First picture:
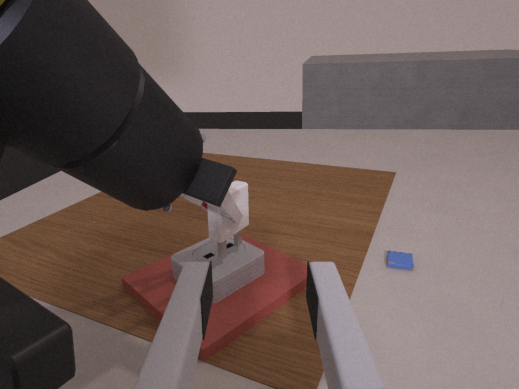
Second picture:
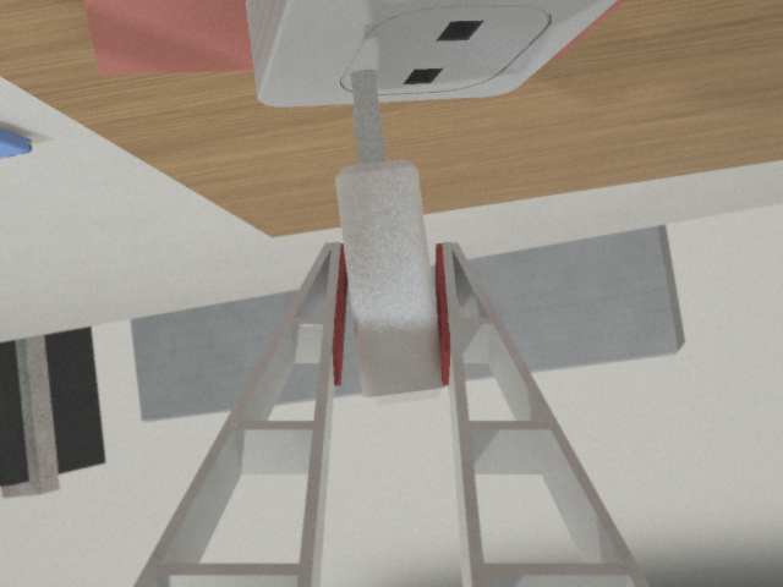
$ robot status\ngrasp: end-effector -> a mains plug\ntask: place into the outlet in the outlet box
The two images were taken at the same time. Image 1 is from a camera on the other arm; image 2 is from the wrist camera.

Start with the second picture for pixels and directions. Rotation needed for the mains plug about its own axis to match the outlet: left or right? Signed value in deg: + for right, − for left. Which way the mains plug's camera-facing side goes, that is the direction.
14

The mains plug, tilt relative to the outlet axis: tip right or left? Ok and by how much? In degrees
1° right

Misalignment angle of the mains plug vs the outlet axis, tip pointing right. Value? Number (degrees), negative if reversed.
1

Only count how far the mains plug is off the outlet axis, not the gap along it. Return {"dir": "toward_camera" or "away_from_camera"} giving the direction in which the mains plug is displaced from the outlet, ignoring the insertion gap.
{"dir": "toward_camera"}

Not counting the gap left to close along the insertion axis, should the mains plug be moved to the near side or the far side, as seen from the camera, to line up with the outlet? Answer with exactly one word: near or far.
far

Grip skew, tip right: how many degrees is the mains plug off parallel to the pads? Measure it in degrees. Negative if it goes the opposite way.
-7

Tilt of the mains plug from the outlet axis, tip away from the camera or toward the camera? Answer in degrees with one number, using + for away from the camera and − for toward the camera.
-2

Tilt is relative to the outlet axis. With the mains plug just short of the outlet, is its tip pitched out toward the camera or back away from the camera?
Out toward the camera

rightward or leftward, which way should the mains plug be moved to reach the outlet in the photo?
rightward

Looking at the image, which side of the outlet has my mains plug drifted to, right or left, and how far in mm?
Left, 15.1 mm
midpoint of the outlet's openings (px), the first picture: (219, 250)
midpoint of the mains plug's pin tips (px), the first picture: (230, 250)
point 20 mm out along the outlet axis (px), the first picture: (217, 229)
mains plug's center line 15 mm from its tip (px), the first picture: (229, 234)
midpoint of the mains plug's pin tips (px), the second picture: (362, 93)
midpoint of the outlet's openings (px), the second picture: (440, 55)
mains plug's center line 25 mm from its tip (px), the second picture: (380, 229)
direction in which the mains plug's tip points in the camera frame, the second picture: [-0.13, -0.99, 0.04]
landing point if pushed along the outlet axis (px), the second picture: (357, 58)
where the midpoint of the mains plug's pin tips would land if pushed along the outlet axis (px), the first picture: (231, 257)

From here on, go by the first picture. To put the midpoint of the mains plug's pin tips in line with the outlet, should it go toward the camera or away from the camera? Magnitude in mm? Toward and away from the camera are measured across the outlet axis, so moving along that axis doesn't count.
12.7 mm away

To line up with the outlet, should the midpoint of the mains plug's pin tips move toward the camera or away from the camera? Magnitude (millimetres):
12.7 mm away
